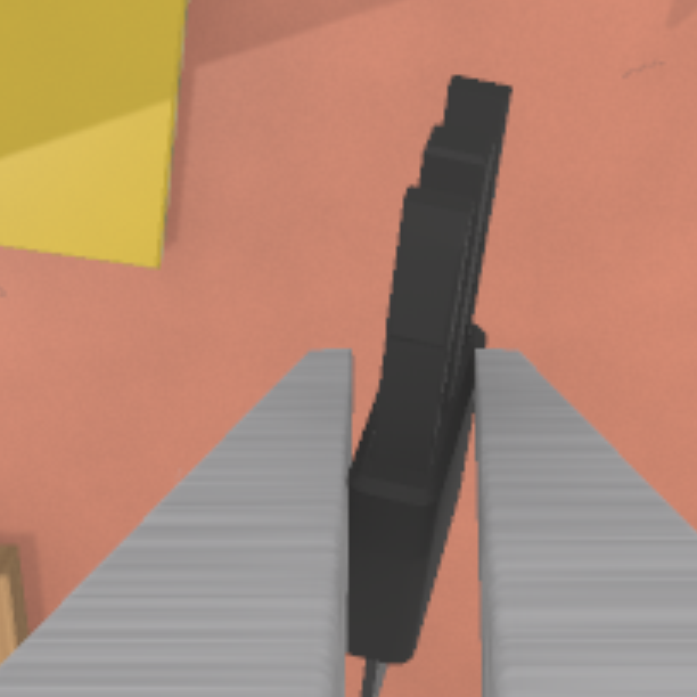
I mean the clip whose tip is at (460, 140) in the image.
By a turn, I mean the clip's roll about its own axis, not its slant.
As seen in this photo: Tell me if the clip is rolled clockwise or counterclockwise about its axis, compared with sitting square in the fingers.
Clockwise
